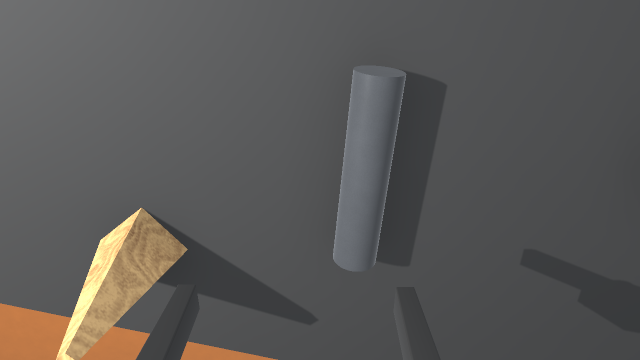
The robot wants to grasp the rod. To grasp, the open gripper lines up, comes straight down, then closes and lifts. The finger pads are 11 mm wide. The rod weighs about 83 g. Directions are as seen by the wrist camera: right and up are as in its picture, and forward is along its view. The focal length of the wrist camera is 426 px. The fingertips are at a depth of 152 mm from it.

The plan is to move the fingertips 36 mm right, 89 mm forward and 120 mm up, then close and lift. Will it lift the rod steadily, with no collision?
No
